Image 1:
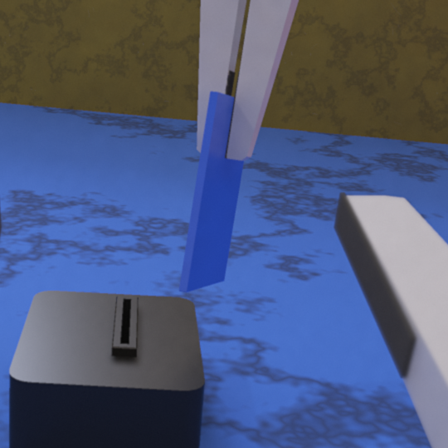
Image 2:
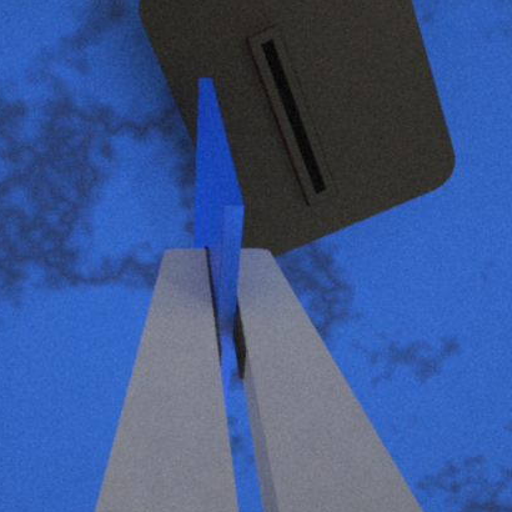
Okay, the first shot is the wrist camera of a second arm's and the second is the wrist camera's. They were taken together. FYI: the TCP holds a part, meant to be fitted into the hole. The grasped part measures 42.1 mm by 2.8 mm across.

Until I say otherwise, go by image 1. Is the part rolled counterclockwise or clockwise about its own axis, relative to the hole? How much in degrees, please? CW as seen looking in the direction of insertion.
Clockwise, 24.1°
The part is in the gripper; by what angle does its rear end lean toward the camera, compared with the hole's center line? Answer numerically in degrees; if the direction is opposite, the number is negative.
-11.3
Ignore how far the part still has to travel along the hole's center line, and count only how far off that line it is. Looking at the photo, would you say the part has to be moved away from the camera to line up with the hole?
Yes
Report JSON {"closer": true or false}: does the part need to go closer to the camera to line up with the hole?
{"closer": false}
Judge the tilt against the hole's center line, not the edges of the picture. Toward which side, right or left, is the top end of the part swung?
right
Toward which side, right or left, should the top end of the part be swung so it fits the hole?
left
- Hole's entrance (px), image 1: (126, 319)
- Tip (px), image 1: (202, 285)
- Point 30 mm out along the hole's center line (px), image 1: (129, 243)
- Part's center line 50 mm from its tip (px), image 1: (224, 148)
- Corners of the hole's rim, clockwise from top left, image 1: (123, 298), (131, 299), (129, 344), (120, 343)
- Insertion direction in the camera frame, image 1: [-0.03, 0.95, 0.32]
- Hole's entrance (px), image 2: (295, 119)
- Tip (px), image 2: (201, 165)
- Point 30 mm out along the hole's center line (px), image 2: (323, 132)
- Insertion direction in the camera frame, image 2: [-0.01, -0.35, 0.94]
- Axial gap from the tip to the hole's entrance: 15.9 mm
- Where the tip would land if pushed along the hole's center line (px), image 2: (197, 155)
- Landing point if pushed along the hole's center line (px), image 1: (199, 326)
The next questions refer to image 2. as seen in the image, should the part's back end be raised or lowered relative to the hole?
it should be raised.
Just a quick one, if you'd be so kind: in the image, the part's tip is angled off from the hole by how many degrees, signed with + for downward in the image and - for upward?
-12.4°
